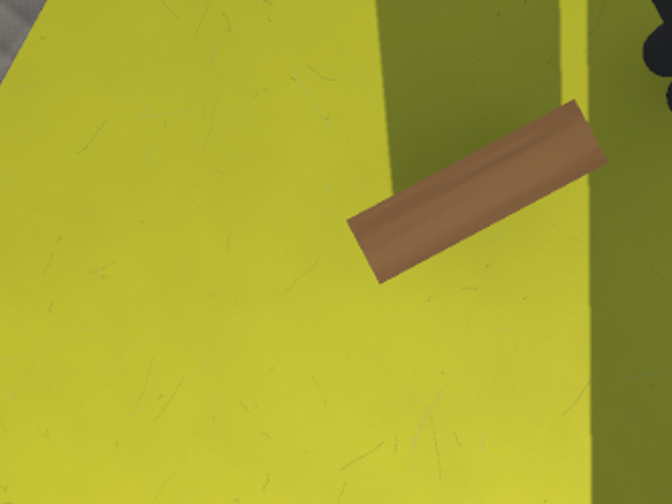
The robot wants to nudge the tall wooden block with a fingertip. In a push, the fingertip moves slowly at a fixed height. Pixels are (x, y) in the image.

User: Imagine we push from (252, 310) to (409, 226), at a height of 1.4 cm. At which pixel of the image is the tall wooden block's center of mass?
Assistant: (477, 190)

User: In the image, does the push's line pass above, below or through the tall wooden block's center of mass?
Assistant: Through it

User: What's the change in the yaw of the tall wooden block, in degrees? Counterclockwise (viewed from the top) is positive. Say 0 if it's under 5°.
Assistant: 0
